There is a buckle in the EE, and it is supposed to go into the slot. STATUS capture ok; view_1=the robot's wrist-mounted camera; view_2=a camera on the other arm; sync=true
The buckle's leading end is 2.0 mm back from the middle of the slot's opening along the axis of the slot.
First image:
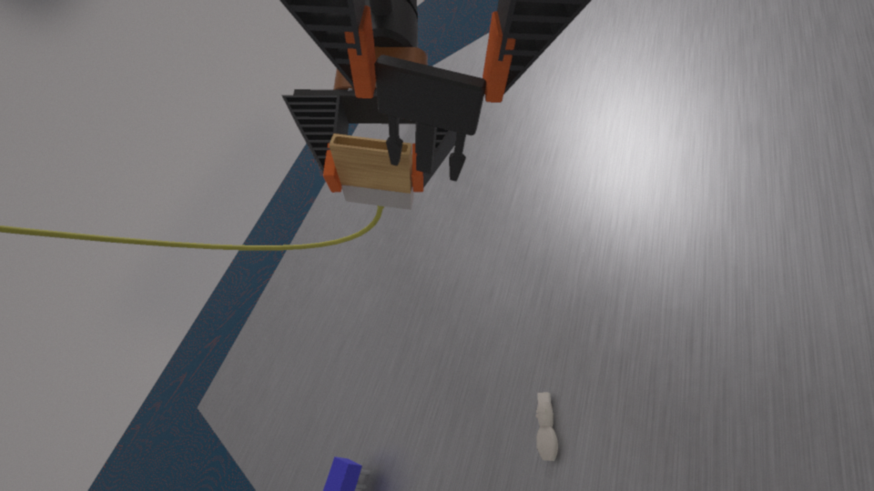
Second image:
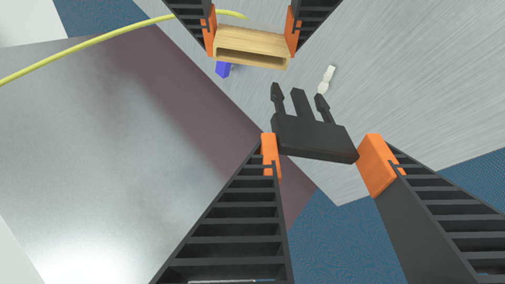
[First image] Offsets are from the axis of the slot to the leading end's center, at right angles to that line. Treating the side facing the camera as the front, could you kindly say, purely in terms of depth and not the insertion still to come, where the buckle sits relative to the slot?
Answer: In front of it

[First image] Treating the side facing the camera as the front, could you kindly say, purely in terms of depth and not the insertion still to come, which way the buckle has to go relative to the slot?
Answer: Toward the back

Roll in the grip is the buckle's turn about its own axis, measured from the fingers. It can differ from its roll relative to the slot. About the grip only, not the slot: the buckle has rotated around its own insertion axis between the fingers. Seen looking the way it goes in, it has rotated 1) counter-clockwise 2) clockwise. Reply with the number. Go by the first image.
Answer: 2

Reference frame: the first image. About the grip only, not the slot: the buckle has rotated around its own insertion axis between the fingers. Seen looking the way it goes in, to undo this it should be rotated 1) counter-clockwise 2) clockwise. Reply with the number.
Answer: 1

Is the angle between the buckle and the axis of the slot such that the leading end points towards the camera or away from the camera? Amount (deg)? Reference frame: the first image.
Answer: 0.7° away

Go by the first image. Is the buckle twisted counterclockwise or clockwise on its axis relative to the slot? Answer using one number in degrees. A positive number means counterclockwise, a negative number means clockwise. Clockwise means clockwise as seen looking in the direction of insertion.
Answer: -7.8

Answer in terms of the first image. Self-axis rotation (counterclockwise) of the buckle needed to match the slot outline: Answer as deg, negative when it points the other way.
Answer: 7.8
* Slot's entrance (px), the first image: [370, 144]
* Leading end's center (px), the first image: [424, 169]
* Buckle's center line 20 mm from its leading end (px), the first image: [426, 136]
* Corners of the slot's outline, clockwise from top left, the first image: [335, 135], [408, 144], [406, 152], [332, 143]
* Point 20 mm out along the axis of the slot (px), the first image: [364, 110]
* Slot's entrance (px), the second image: [251, 57]
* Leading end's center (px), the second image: [296, 90]
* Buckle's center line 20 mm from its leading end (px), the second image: [304, 112]
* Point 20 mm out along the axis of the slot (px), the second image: [252, 77]
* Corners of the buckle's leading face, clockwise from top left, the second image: [272, 81], [321, 93], [318, 99], [270, 87]
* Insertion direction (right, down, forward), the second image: [-0.02, -0.75, 0.66]
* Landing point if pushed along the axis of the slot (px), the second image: [296, 89]
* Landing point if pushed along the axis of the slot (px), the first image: [424, 172]

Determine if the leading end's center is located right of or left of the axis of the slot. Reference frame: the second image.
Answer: Right

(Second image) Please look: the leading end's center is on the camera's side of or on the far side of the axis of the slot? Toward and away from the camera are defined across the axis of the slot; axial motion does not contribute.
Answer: Far side

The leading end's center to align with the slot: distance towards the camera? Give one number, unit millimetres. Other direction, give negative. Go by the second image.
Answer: 26.0
